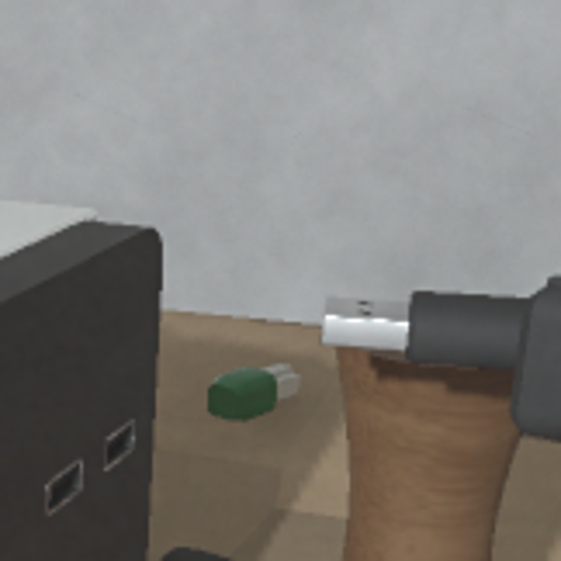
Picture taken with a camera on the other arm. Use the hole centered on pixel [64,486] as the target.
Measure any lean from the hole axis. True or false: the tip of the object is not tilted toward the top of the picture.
True

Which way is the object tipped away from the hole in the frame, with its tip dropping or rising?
dropping

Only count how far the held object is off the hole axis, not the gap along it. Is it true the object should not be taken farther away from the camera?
No

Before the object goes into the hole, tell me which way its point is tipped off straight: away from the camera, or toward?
Toward

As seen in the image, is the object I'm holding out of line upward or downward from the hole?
upward

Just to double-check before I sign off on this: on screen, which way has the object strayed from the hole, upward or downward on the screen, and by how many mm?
Upward, 33.3 mm
